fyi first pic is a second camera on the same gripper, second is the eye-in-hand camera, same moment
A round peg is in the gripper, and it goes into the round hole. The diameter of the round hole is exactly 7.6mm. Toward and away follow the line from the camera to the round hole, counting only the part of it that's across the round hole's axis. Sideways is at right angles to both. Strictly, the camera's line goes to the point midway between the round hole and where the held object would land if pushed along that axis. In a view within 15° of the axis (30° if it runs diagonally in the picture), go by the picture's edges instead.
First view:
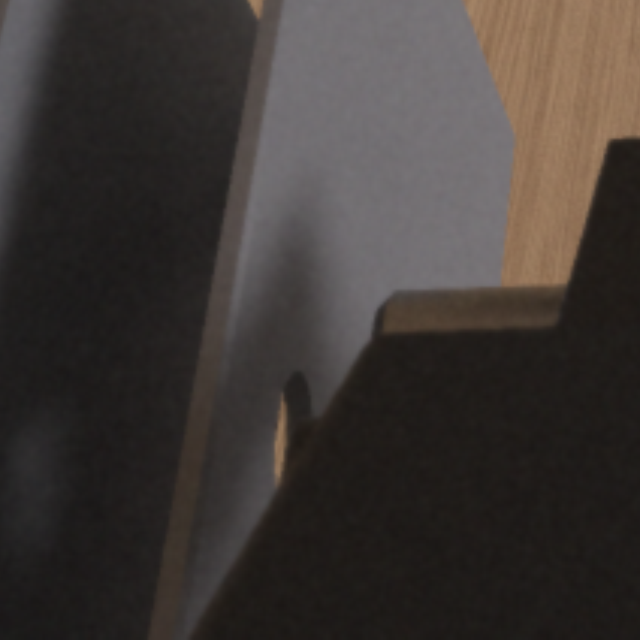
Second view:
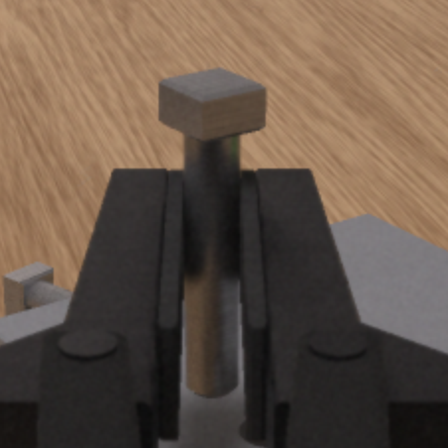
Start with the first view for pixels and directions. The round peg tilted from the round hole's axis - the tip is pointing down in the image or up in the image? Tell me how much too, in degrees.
0°

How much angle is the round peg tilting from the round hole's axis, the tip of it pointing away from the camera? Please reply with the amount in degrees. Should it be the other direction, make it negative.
0

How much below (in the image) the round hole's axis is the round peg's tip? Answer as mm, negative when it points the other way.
-4.9

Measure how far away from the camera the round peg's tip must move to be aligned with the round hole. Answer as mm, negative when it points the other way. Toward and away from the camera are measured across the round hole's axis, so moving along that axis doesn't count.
4.9

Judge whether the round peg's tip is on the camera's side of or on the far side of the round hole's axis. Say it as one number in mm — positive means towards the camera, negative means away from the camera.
4.9
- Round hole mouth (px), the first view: [294, 439]
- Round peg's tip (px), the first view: [380, 346]
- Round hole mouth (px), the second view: [271, 430]
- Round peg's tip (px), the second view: [211, 388]
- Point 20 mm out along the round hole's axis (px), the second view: [274, 269]
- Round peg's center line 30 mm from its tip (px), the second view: [212, 133]
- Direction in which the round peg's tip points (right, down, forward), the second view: [0.00, 0.93, 0.37]
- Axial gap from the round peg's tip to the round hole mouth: 6.1 mm
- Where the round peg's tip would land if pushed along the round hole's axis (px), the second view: [211, 436]
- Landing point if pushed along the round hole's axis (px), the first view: [274, 349]

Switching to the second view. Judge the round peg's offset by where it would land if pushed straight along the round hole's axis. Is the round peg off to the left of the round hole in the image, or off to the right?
It's off to the left.
